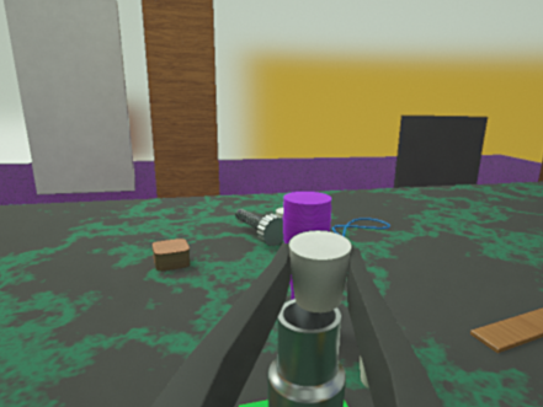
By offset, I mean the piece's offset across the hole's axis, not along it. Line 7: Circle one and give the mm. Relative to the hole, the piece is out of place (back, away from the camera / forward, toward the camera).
Forward, toward the camera, 2 mm
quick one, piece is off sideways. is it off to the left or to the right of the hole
to the right
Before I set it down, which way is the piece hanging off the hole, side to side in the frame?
Right
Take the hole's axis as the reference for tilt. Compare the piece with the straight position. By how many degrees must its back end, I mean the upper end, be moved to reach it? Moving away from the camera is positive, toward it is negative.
+5°
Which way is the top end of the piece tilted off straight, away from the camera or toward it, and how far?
Toward the camera, 5 degrees
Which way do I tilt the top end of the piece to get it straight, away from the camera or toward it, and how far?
Away from the camera, 5 degrees
